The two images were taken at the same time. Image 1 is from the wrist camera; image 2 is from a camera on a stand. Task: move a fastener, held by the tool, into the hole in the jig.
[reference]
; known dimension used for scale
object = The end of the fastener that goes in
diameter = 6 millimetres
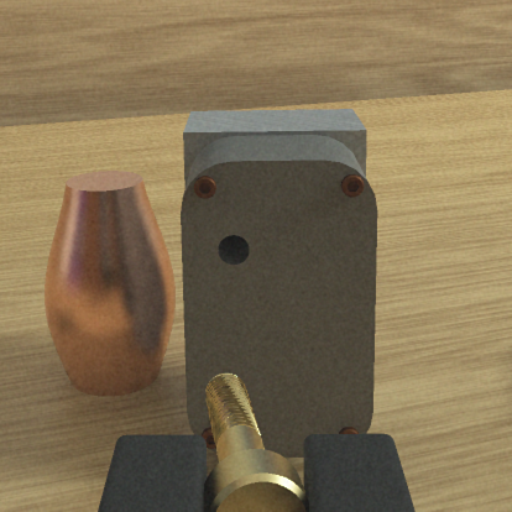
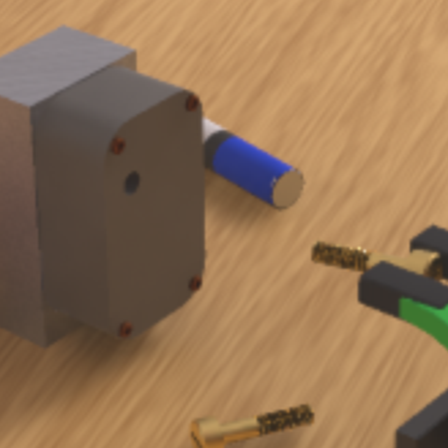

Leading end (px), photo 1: [225, 391]
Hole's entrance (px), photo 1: [233, 250]
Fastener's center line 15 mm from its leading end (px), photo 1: [238, 443]
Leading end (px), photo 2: [316, 251]
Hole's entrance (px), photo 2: [131, 183]
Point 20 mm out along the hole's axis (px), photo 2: [188, 205]
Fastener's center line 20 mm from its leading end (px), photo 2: [386, 266]
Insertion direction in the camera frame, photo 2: [-0.73, -0.32, 0.60]
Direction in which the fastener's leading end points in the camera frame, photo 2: [-0.81, -0.19, 0.55]
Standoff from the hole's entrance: 62.1 mm
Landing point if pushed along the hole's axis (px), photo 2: [131, 179]
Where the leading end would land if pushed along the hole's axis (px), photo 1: [233, 244]
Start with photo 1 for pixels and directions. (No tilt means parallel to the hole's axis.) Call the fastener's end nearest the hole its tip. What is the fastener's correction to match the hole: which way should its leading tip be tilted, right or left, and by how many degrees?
Right, 8 degrees
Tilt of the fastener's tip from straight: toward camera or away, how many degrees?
Away, 5°
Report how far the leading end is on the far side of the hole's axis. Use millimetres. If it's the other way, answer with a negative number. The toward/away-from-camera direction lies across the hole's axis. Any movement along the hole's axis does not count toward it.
-1.3
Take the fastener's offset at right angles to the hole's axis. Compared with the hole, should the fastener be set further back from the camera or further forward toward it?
Further back
